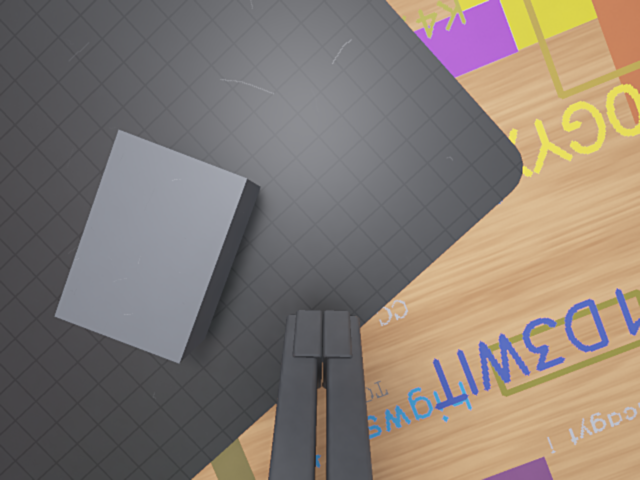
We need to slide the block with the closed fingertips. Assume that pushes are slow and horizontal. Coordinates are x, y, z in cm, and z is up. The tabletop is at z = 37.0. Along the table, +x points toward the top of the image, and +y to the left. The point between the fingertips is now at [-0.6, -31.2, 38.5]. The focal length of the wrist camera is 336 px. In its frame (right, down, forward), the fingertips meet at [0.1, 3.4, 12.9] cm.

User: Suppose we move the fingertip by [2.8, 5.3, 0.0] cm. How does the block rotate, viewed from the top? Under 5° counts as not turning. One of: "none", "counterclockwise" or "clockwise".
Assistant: none

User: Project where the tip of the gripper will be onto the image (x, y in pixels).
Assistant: [185, 255]

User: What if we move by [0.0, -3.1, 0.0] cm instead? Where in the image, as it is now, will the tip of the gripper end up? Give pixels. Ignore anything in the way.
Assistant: [403, 328]

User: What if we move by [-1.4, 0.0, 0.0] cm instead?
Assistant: [322, 363]
